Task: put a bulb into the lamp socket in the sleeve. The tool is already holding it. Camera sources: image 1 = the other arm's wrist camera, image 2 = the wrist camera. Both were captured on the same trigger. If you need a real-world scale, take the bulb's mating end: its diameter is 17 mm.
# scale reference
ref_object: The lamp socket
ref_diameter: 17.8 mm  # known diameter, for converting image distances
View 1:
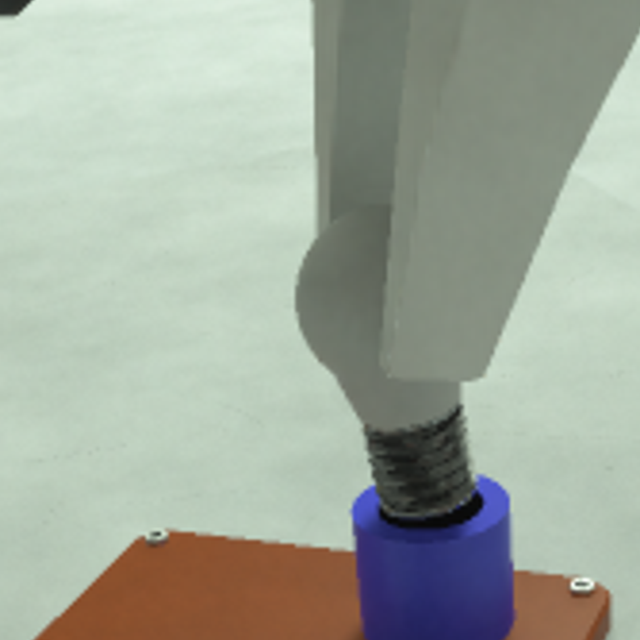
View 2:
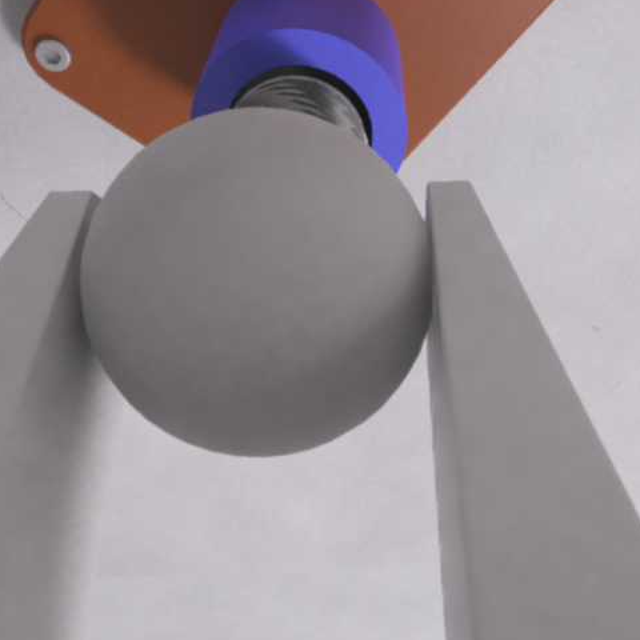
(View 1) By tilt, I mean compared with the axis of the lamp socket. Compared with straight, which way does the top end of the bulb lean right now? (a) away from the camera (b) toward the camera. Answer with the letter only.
b

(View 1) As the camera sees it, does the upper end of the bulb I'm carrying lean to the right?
No
